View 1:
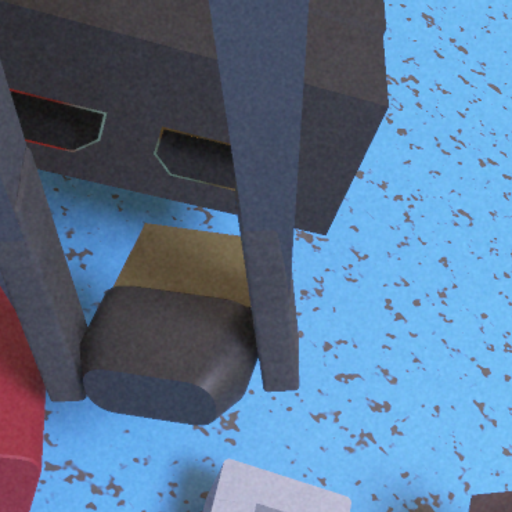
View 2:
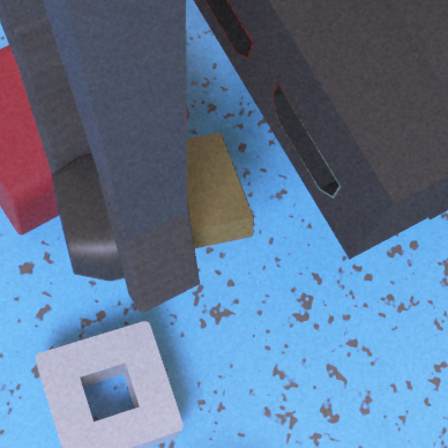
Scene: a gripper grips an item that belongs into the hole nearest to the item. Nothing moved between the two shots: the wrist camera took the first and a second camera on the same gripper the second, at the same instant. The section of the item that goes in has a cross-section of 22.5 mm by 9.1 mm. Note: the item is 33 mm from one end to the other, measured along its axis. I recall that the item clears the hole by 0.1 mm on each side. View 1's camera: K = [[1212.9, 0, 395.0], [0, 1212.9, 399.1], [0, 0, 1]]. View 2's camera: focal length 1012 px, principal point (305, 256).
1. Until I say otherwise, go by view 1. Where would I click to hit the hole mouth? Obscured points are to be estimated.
(223, 165)
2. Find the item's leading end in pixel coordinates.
(214, 251)
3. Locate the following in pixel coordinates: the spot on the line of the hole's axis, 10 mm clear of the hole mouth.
(222, 207)
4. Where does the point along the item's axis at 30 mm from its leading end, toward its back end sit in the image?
(156, 382)
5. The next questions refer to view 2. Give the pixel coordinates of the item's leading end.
(236, 189)
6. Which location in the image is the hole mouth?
(303, 144)
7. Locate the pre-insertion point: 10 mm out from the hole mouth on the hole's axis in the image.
(258, 166)
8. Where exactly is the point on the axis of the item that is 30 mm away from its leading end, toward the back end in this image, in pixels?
(80, 220)
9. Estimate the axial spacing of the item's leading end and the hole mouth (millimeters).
14.0 mm
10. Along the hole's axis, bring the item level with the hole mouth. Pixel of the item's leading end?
(298, 160)
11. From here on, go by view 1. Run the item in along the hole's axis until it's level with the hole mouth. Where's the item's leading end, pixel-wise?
(216, 192)
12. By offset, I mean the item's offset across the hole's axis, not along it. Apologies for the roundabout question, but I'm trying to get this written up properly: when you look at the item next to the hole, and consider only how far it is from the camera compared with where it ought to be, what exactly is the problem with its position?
It's too far from the camera
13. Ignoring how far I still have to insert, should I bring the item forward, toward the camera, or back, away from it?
I should bring it forward.
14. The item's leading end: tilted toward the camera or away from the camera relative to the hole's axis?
away
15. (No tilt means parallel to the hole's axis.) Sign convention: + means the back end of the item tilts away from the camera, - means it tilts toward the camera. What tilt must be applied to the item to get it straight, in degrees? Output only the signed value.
+3
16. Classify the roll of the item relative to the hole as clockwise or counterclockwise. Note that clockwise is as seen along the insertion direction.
counterclockwise
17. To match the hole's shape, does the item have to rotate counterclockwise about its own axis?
no
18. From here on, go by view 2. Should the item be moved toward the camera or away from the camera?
toward the camera
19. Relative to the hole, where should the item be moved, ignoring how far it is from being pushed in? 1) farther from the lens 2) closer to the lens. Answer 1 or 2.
2
